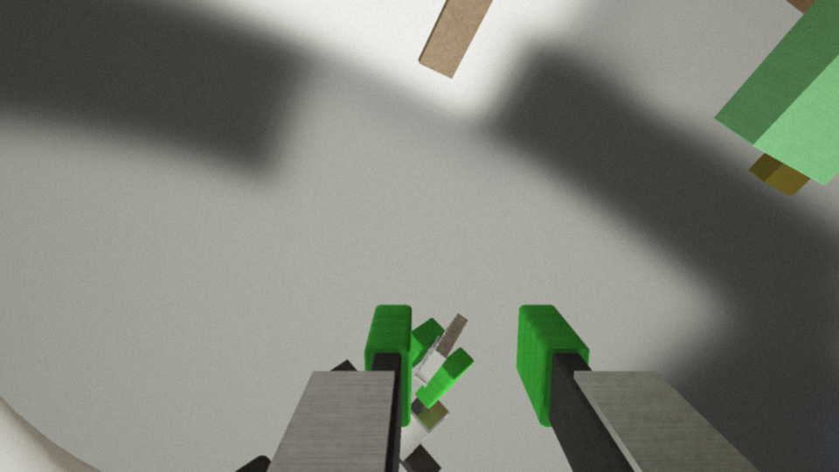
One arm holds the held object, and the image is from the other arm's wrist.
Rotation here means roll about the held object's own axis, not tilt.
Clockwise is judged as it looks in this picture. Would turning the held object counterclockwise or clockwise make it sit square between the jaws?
Clockwise
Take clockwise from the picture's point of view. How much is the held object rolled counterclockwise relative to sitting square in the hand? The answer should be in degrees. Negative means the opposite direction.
+13
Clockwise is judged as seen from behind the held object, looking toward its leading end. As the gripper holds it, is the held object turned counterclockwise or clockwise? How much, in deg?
Clockwise, 13°
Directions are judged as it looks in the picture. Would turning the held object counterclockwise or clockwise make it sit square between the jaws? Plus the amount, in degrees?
Clockwise, 13°
